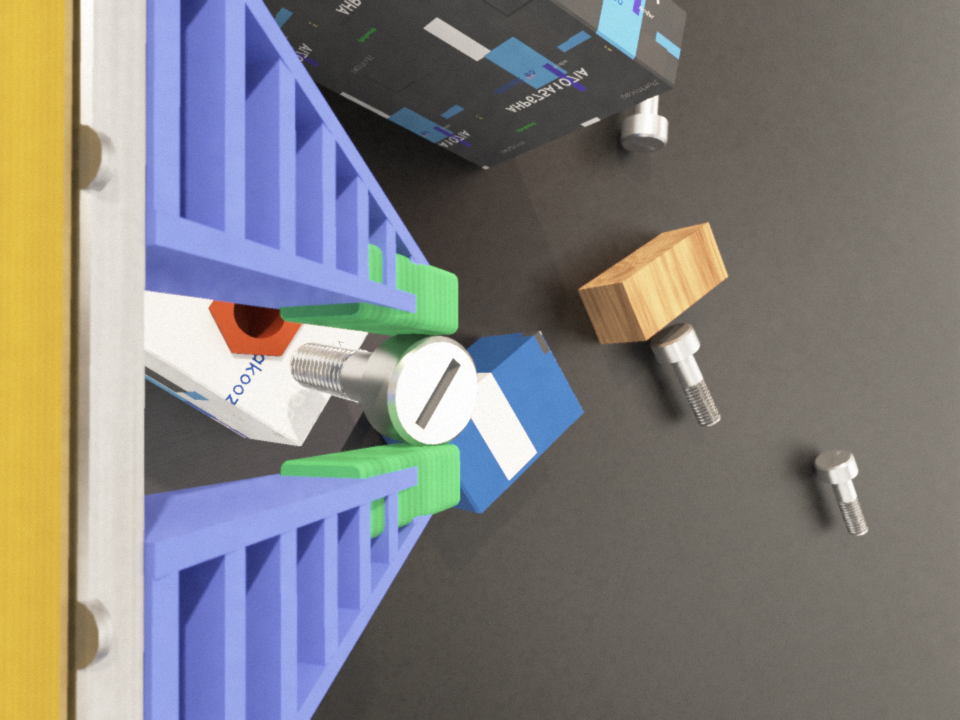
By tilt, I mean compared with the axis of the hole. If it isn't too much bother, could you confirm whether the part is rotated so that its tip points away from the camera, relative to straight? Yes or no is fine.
No

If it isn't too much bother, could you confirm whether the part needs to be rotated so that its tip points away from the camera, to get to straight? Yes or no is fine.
Yes

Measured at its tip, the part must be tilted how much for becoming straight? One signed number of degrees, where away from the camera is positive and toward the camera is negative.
+4.5°

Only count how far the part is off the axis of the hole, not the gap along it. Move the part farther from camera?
No

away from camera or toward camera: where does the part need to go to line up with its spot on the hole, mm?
toward camera, 5 mm

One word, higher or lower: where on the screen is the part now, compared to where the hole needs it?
lower

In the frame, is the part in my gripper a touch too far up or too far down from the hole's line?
down

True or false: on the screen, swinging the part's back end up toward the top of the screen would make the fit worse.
False

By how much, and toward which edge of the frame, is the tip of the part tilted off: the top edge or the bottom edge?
8.9° toward the top edge

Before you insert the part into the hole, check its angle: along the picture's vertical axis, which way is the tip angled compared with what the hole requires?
Up
